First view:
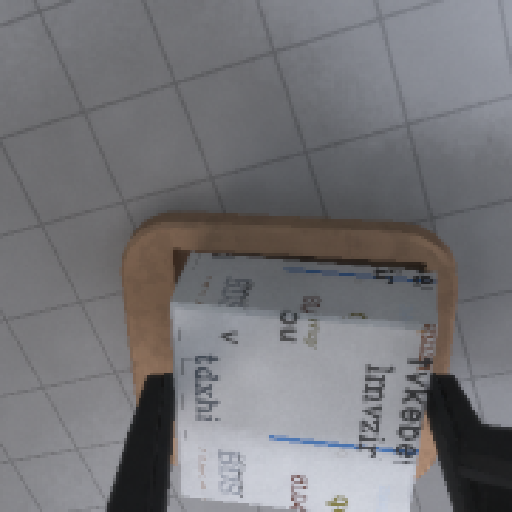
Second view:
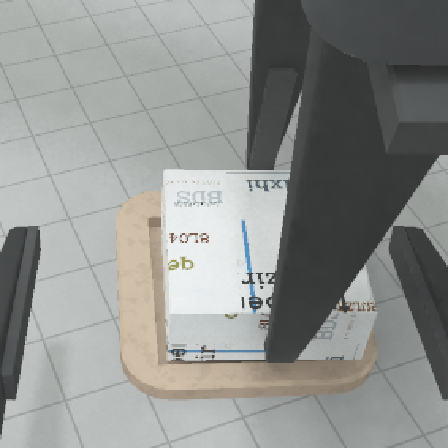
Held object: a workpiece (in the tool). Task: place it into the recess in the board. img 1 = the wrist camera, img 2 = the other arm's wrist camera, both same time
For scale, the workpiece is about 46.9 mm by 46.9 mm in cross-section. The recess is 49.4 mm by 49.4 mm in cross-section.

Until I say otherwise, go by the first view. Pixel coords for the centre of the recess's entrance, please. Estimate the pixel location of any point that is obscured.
(295,361)
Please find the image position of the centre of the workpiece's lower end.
(306,360)
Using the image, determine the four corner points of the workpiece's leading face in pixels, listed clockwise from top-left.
(196,254), (431,273), (405,456), (200,434)
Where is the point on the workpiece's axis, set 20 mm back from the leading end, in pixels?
(295,421)
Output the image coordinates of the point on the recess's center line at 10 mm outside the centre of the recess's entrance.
(290,389)
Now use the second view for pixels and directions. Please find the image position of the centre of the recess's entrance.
(246,283)
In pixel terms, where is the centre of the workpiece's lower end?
(254,286)
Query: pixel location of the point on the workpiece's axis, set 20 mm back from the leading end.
(263,234)
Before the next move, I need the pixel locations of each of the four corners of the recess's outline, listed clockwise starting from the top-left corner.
(147,217), (322,213), (359,358), (158,365)
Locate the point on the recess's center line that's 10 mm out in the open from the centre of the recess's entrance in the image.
(250,258)
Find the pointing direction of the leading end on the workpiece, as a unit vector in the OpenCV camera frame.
[-0.03, 0.69, 0.73]
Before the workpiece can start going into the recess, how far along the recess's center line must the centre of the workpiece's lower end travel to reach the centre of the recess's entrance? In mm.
2 mm
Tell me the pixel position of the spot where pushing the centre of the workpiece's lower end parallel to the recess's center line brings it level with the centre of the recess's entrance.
(253,290)
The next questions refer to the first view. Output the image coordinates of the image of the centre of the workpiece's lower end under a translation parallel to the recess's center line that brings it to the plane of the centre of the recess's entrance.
(307,356)
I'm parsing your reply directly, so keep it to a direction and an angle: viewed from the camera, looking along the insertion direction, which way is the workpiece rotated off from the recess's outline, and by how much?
clockwise 2°
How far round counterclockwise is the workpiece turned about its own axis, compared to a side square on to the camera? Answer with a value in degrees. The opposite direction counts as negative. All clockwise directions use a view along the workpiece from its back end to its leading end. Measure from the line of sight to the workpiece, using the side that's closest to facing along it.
+6
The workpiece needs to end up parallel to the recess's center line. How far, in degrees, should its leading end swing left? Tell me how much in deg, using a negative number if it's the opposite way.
0
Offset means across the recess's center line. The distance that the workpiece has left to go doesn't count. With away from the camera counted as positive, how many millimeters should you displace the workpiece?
2 mm
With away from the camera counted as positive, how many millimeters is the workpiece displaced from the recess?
-2 mm
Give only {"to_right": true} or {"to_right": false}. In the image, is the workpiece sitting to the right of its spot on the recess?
{"to_right": true}
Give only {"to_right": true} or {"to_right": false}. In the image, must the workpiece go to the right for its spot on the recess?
{"to_right": false}
